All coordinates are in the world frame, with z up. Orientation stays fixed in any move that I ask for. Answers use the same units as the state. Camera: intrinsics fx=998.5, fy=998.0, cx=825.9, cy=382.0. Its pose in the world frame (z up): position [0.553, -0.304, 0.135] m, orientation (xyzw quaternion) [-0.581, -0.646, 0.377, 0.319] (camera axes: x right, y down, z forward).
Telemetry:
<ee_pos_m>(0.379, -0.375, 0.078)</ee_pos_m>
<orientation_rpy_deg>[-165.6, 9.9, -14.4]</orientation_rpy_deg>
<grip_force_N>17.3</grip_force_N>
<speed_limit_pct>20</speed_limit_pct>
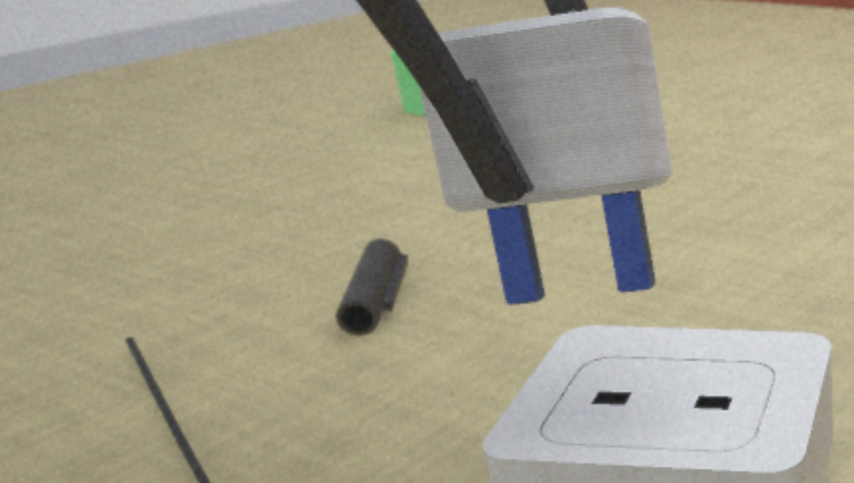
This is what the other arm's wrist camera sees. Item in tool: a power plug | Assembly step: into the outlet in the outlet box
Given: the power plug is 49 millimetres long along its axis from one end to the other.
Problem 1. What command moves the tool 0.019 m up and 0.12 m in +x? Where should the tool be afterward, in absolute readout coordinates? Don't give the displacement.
(0.499, -0.375, 0.097)

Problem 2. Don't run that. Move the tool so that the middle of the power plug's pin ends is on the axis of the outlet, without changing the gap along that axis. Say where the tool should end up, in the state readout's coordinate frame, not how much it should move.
(0.370, -0.365, 0.078)
